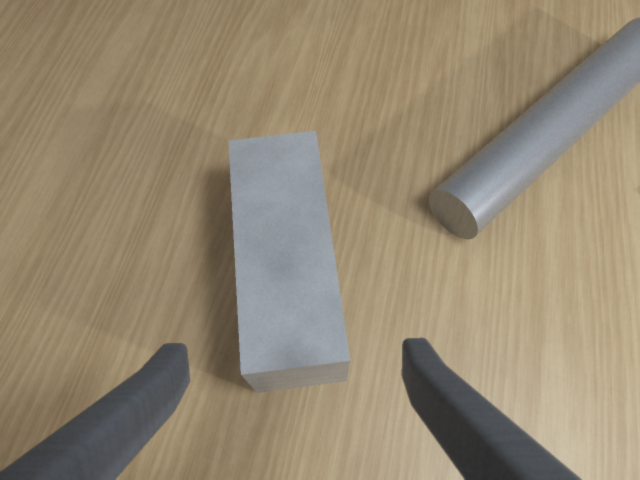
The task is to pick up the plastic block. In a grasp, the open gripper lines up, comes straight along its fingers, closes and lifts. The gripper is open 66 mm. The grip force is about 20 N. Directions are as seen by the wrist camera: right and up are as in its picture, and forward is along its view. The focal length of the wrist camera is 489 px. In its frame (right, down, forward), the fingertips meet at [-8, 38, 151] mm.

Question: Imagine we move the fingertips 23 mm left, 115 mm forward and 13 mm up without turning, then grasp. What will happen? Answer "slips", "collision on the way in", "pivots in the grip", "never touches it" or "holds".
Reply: collision on the way in
